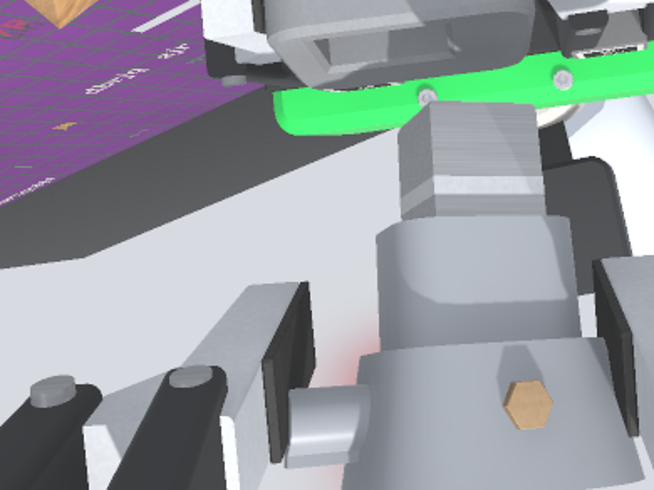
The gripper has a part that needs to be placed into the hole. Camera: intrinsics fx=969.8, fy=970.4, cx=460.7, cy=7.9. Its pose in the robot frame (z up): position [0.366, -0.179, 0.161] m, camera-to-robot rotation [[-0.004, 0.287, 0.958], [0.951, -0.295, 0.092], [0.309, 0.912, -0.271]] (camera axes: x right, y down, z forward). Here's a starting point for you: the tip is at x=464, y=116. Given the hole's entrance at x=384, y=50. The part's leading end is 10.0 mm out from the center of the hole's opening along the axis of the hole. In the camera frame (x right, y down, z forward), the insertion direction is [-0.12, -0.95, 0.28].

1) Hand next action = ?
Tilt the part's back end 3° right and 5° farther from the camera, pivoting on its tip. Turn it 22° counterclockwise, as seen from its back end. Shift the part 10.7 mm left and 6.7 mm closer to the camera. Then guide it straight in.
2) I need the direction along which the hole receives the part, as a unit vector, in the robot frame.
[0.00, 0.19, -0.98]
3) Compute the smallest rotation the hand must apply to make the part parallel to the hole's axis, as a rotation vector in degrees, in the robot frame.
[-3, 5, 1]
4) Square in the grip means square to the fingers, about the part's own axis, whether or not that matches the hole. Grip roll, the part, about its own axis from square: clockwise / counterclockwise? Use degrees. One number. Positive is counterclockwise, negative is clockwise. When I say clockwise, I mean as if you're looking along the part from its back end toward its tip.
-22
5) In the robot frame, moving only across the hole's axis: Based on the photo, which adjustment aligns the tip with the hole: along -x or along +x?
-x
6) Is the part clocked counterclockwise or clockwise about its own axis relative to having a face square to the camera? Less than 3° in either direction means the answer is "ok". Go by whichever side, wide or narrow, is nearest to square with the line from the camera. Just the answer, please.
clockwise
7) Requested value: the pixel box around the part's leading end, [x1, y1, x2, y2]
[400, 100, 531, 130]
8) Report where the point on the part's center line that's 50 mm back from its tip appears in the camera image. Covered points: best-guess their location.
x=490, y=480
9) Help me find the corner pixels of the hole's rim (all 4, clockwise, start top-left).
x=310, y=42, x=444, y=25, x=450, y=57, x=331, y=72
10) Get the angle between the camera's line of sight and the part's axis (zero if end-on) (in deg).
75°
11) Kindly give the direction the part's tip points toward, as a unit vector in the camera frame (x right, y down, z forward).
[-0.07, -0.93, 0.36]
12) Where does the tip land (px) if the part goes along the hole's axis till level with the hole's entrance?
x=456, y=52
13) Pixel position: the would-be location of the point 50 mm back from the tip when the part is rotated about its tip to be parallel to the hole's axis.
x=509, y=474
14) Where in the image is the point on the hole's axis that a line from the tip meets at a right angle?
x=391, y=116
